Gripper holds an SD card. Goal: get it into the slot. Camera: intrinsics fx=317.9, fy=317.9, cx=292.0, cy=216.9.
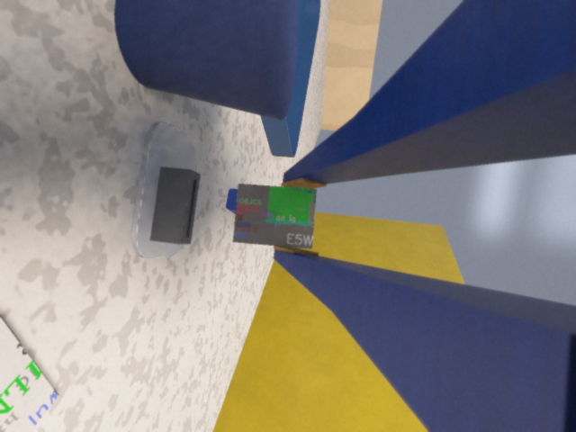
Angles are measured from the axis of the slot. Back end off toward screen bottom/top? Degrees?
Toward screen top, 2°
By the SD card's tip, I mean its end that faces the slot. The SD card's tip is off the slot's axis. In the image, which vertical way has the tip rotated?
Down
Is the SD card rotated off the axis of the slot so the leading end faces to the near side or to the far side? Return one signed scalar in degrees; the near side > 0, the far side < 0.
3
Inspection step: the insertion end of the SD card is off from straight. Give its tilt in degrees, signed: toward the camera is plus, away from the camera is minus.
3°
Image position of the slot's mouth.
(191, 207)
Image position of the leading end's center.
(236, 212)
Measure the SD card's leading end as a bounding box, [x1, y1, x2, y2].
[232, 183, 239, 242]
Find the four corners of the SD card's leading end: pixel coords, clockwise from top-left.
(238, 183), (239, 184), (233, 242), (232, 242)
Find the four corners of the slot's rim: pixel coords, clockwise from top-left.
(194, 178), (196, 179), (188, 237), (185, 236)
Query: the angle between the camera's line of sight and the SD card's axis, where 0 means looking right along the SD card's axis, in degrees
74°
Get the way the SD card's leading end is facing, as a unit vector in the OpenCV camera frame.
[-0.99, -0.08, 0.10]
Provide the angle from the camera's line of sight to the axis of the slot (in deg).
64°
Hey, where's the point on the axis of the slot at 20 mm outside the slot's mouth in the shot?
(236, 213)
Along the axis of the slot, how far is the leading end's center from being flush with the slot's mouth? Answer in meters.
0.0201 m
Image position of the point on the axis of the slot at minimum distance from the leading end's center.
(237, 213)
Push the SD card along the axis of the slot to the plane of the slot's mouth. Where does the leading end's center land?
(189, 207)
